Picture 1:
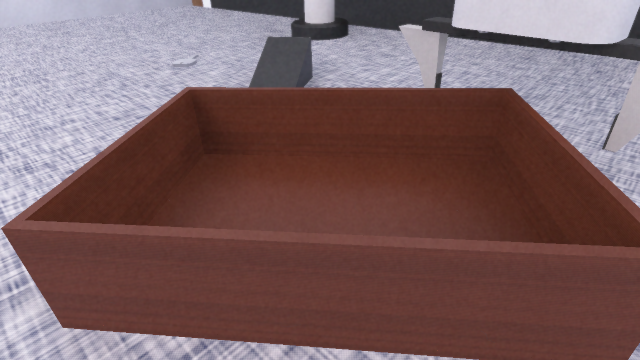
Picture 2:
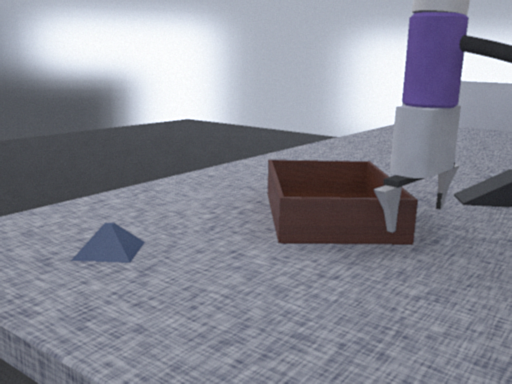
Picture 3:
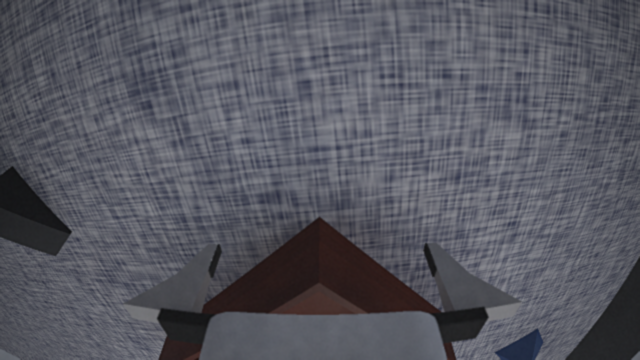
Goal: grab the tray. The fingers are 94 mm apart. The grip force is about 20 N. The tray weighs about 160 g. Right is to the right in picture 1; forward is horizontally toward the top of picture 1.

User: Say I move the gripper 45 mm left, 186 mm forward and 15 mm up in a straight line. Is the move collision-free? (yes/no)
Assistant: yes
